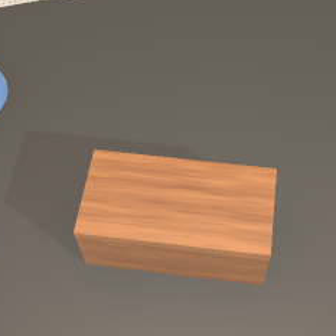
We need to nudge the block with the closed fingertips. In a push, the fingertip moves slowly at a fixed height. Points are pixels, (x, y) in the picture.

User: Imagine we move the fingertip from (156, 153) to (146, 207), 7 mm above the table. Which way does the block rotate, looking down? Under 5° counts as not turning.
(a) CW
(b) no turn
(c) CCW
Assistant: c
